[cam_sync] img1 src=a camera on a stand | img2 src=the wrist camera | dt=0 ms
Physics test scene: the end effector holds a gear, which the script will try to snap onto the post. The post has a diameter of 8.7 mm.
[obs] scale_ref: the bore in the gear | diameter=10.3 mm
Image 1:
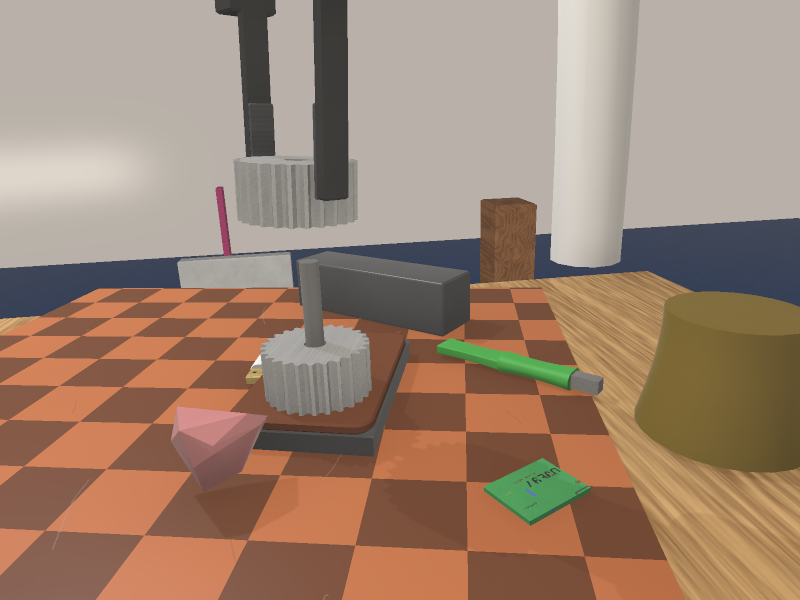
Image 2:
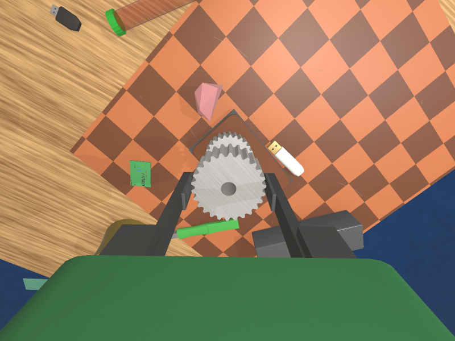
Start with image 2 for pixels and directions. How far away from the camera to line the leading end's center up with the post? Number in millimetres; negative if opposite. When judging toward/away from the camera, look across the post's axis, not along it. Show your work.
Image 2: leading end at [228, 175], post at [230, 172]
Image 1: leading end at [298, 217], post at [308, 261]
Let g be the gap along the axis, d the offset away from image 2's camera, and s the offset to the right in image 2
s ≈ -1.9 mm
In image 2 it looks 2.3 mm out along the axis: 0.33 g + 0.94 d + 0.01 s = 2.3
In image 1 it looks 18.7 mm out along the axis: 0.97 g + 0.14 d + 0.19 s = 18.7
Solving: g = 20.3 mm, d = -4.7 mm
So: 4.7

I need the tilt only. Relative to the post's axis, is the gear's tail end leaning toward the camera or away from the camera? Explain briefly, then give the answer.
Leading end at [228, 175]
20 mm back along its center line: [228, 186]
If it were straight, that would be at [229, 185]
The difference has a component of 0.9 px away from the camera
At about 1.35 px/mm, that's 0.9 / 1.35 = 0.7 mm
Its tail end leans asin(0.7 / 20) = 2° that way, so its leading end points toward the camera
So: away

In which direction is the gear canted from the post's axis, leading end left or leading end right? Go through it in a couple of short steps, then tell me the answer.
Leading end at [228, 175]
20 mm back along its center line: [228, 186]
If it were straight, that would be at [229, 185]
The difference has a component of 1.2 px left
At about 1.46 px/mm, that's 1.2 / 1.46 = 0.8 mm
Its tail end leans asin(0.8 / 20) = 2° that way, so its leading end points right
So: right
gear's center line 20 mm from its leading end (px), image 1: [297, 169]
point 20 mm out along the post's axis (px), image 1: [304, 216]
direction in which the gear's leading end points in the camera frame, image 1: [-0.02, 0.95, 0.31]
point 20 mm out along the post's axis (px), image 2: [231, 180]
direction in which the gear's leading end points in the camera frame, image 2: [0.01, -0.37, 0.93]
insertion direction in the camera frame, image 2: [-0.03, -0.34, 0.94]
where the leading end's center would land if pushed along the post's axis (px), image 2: [228, 167]
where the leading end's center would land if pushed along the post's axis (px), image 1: [302, 264]
